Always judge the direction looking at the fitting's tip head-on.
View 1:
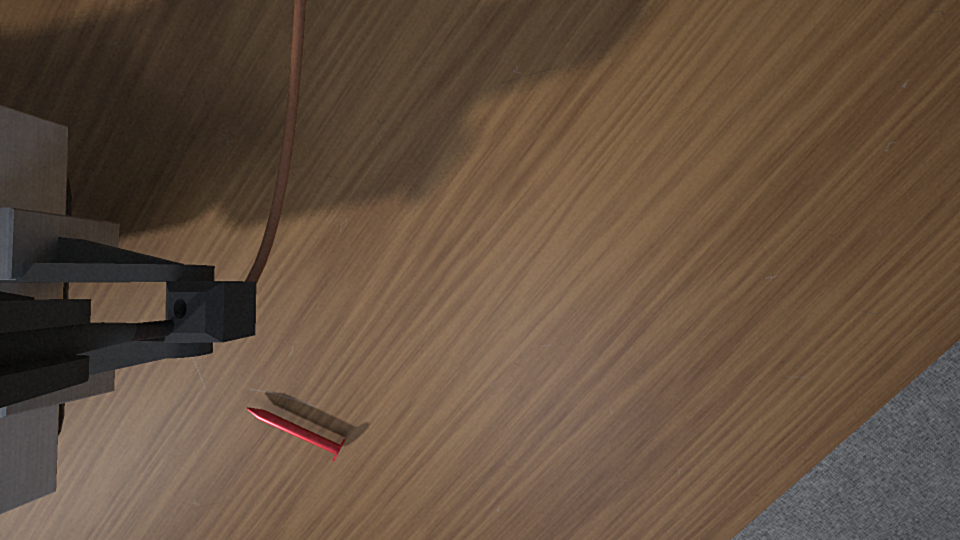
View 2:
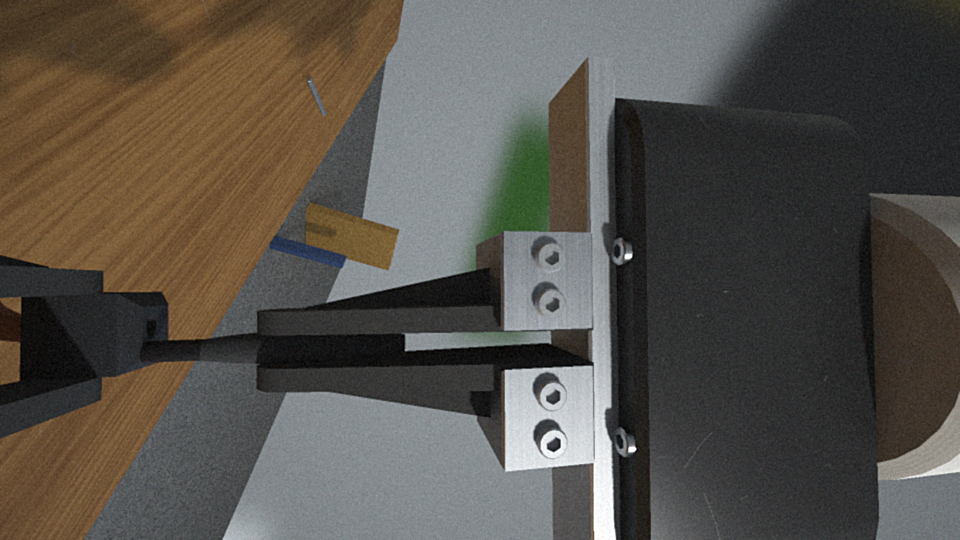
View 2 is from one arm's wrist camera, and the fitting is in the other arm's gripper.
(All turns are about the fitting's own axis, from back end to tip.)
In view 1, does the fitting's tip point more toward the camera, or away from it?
Away
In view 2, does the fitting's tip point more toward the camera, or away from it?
Away
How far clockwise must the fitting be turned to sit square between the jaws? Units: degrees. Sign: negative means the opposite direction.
26
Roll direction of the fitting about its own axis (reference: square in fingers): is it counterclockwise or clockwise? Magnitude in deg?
26 deg counterclockwise
